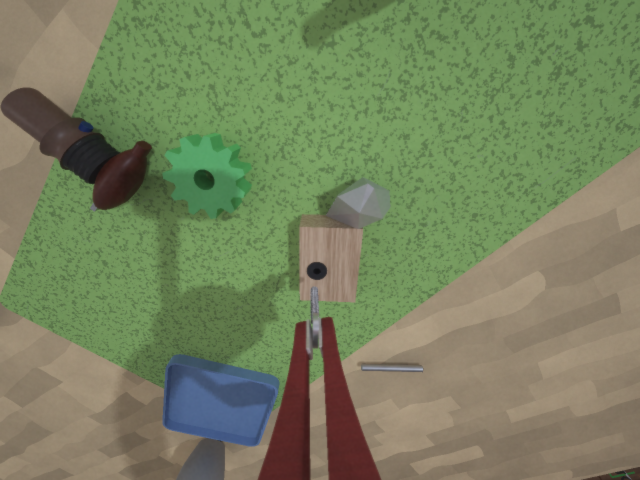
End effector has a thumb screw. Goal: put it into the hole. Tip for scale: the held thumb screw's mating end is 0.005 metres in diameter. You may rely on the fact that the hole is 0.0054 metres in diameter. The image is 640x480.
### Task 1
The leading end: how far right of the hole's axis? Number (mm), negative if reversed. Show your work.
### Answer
Leading end at (314, 289), hole at (316, 271)
Gap along the axis ≈ 21.9 mm
Pushed straight in, it lands at (315, 271)
Its miss has a component of 1.6 px left
Scale that way ≈ 1.36 px/mm
Offset = 1.6 / 1.36 = 1.2 mm
Answer: -1.2
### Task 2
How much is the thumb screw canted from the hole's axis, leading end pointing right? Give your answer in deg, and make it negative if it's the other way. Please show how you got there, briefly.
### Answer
Leading end at (314, 289)
30 mm back along its center line: (315, 320)
If it were straight, that would be at (312, 321)
The difference has a component of 2.7 px right
At about 1.77 px/mm, that's 2.7 / 1.77 = 1.5 mm
Its rear end leans asin(1.5 / 30) = 3° that way, so its leading end points left
Answer: -3
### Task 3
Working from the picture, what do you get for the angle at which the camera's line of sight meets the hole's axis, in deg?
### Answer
33°
